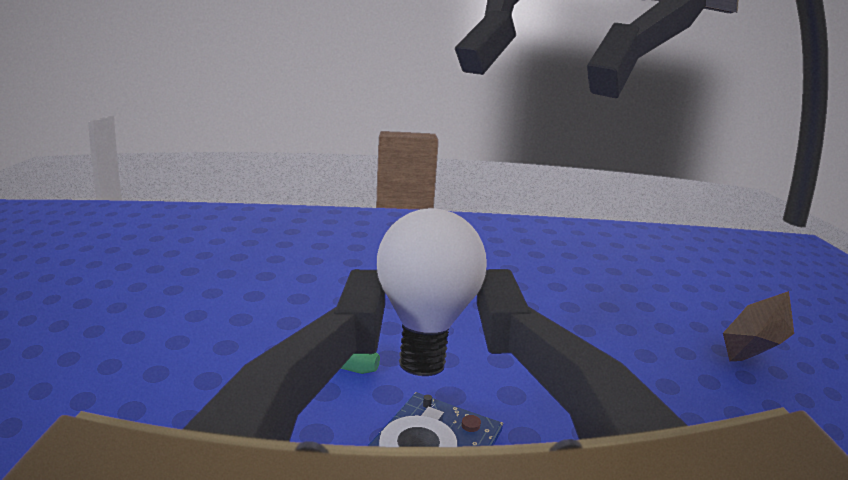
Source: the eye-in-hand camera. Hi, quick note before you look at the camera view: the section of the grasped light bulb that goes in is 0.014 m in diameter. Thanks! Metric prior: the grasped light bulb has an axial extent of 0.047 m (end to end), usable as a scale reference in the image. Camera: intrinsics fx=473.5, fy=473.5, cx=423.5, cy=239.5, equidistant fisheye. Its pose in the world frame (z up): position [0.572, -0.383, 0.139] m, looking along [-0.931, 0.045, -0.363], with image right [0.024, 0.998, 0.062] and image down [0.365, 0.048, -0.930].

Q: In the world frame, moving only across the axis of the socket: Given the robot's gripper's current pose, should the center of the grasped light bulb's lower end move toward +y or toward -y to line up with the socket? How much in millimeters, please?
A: 1 mm +y
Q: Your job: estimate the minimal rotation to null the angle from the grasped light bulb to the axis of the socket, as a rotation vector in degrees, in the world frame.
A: [2, 10, 0]
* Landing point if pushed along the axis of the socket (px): (416, 443)
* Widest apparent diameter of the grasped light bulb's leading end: 45 px
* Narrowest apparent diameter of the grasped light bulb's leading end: 20 px
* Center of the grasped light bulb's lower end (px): (421, 366)
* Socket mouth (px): (418, 441)
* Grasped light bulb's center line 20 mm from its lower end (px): (427, 303)
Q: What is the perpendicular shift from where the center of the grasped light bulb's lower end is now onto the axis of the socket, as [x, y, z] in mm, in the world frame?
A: [-1.0, 0.8, 0.0]
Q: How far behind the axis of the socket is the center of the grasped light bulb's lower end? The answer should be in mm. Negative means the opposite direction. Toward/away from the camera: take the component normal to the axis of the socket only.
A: -1
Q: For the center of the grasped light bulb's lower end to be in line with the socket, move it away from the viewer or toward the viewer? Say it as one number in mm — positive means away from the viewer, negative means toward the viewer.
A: 1
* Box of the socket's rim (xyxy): [397, 426, 439, 456]
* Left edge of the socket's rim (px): (397, 439)
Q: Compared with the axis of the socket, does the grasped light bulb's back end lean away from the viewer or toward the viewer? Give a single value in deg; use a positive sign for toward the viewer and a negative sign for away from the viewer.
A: -10
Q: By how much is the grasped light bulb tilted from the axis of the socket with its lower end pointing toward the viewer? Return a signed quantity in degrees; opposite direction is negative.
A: 10
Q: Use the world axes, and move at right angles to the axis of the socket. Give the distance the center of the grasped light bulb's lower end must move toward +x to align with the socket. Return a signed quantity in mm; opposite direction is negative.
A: -1
